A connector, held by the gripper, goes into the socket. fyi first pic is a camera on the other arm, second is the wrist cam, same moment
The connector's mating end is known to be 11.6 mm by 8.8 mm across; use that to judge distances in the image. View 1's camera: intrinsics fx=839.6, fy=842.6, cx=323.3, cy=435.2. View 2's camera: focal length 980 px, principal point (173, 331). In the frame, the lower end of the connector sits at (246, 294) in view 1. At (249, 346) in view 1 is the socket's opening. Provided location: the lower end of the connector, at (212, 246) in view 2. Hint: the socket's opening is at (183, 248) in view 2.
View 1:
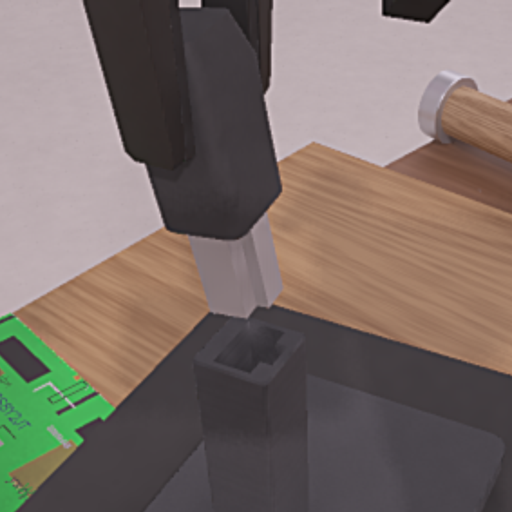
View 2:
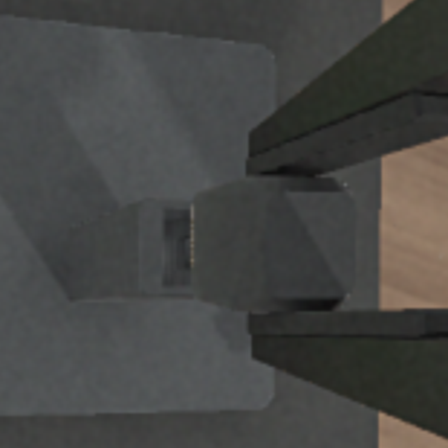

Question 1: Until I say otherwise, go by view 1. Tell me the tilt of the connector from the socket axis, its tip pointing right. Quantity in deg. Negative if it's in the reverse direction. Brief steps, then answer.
Tip at (246, 294)
30 mm back along its center line: (199, 111)
If it were straight, that would be at (232, 108)
The difference has a component of 32.6 px left
At about 7.51 px/mm, that's 32.6 / 7.51 = 4.3 mm
Its back end leans asin(4.3 / 30) = 8° that way, so its tip points right
Answer: 8
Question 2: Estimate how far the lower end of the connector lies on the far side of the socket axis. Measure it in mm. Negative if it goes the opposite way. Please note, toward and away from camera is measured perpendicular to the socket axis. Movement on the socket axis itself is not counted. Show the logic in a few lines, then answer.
View 1: tip at (246, 294), socket at (249, 346)
View 2: tip at (212, 246), socket at (183, 248)
Let g be the gap along the axis, d the offset away from view 1's camera, and s the offset to the right in view 1
s ≈ 0.1 mm
In view 1 it looks 8.2 mm out along the axis: 0.78 g + 0.62 d = 8.2
In view 2 it looks 0.6 mm across the axis (down is positive): -0.94 d - 0.33 s = 0.6
Solving: g = 11.0 mm, d = -0.7 mm
Answer: -0.7
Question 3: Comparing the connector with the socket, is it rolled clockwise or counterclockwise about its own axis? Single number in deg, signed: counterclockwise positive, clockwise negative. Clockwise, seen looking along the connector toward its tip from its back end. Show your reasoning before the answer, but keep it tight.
Across its tip, its midline runs from (222, 290) to (270, 298)
Matched to the socket, that would run from (223, 290) to (270, 298)
So it's rolled about 1° counterclockwise
Answer: 1
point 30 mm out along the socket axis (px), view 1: (237, 182)
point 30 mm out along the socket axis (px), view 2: (264, 230)
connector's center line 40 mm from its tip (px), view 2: (307, 245)
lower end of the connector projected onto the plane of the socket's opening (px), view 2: (186, 251)
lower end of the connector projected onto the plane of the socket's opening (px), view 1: (250, 349)
